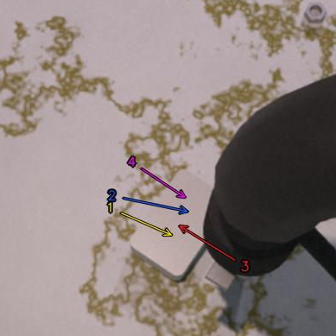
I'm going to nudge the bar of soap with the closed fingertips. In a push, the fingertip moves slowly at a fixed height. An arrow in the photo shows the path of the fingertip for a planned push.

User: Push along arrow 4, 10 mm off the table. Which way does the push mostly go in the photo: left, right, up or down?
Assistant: right

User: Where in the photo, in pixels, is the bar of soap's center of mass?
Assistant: (179, 224)

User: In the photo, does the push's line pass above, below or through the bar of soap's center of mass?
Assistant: Above it

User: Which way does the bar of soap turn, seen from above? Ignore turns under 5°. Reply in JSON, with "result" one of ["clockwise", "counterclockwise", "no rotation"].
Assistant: {"result": "clockwise"}
